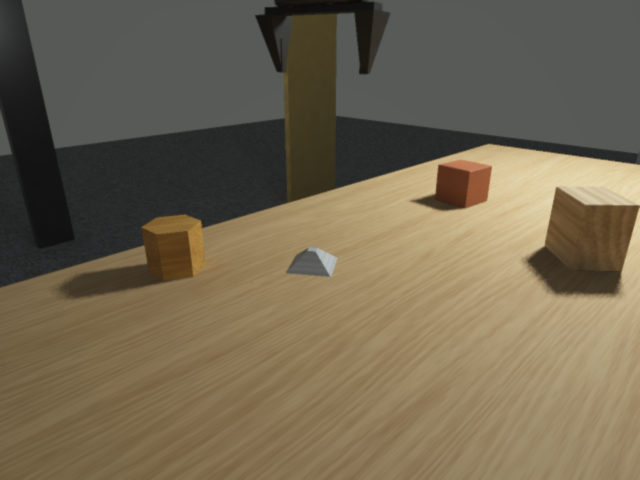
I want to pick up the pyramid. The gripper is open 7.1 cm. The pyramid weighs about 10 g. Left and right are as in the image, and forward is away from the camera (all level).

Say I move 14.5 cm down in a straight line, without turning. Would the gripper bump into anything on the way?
No
